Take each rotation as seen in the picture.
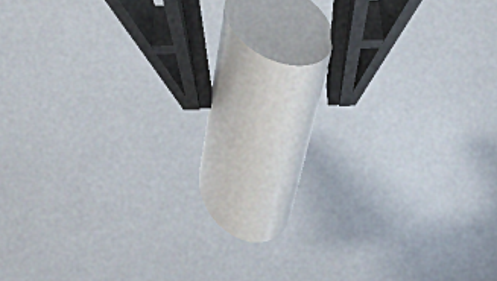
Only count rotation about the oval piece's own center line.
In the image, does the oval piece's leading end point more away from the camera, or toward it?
Away
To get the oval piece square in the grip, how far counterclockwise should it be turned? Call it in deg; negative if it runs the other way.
-10.3
